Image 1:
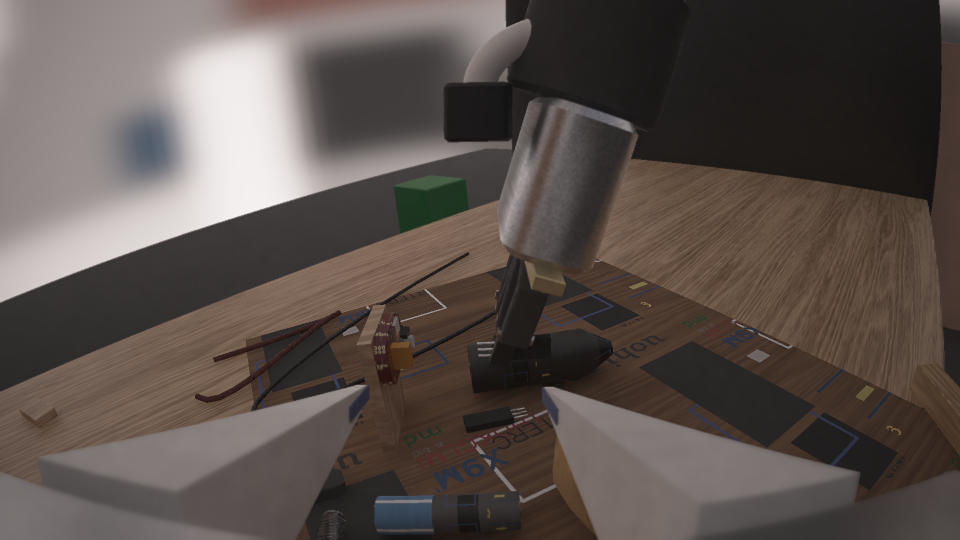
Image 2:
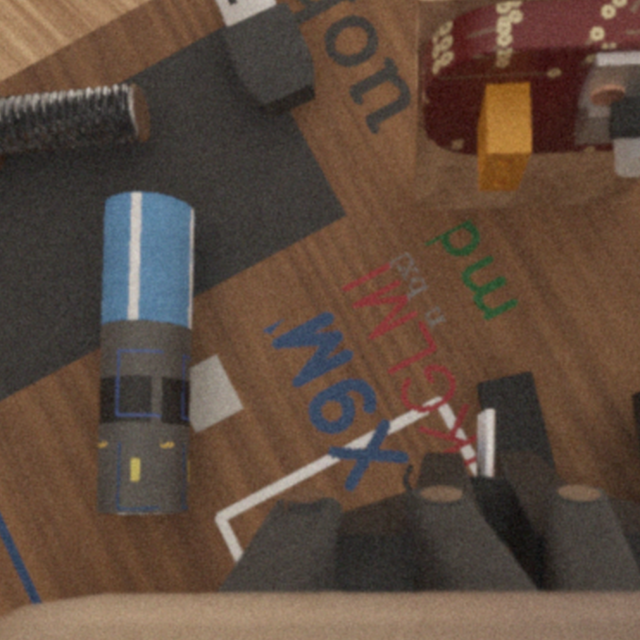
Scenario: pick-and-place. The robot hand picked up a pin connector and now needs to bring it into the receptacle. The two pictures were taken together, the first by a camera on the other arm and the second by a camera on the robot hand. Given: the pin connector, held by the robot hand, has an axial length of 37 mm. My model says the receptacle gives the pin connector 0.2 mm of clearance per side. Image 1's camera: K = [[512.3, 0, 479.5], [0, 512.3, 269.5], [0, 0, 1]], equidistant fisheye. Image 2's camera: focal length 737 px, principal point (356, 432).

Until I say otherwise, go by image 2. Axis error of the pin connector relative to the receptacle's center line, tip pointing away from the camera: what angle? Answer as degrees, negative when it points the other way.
-1

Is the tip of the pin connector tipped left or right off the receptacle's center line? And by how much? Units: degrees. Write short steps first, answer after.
Tip at (486, 412)
10 mm back along its center line: (484, 485)
If it were straight, that would be at (487, 485)
The difference has a component of 3.5 px left
At about 7.44 px/mm, that's 3.5 / 7.44 = 0.5 mm
Its rear end leans asin(0.5 / 10) = 3° that way, so its tip points right
Answer: right, 3°

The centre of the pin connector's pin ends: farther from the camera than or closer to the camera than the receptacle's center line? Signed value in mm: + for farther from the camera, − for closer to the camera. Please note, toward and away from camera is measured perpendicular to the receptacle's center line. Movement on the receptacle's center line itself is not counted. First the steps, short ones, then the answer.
Image 2: tip at (486, 412), receptacle at (503, 173)
Image 1: tip at (477, 349), receptacle at (411, 355)
Let g be the gap along the axis, d the offset away from image 2's camera, and s the offset to the right in image 2
s ≈ -3.2 mm
In image 2 it looks 30.9 mm out along the axis: 0.92 g + 0.4 d + 0.01 s = 30.9
In image 1 it looks -0.1 mm across the axis (down is positive): 0.8 d - 0.6 s = -0.1
Solving: g = 34.7 mm, d = -2.5 mm
Answer: -2.5

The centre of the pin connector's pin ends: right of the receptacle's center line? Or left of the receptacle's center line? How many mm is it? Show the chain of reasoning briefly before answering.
Tip at (486, 412), receptacle at (503, 173)
Gap along the axis ≈ 34.8 mm
Pushed straight in, it lands at (480, 167)
Its miss has a component of 22.7 px left
Scale that way ≈ 7.16 px/mm
Offset = 22.7 / 7.16 = 3.2 mm
Answer: left, 3.2 mm

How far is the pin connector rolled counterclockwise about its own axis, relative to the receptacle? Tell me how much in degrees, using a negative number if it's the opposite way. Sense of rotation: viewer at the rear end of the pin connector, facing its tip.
-2

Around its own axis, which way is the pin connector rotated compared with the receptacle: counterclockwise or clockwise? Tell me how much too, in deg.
clockwise, 2°
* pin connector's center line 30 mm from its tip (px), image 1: (537, 346)
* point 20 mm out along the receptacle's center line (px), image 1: (449, 352)
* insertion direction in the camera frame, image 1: [-1.00, 0.09, 0.04]
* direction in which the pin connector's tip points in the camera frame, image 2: [0.04, -1.00, 0.06]
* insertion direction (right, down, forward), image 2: [-0.01, -1.00, 0.08]
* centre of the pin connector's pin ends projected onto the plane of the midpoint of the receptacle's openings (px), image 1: (409, 355)
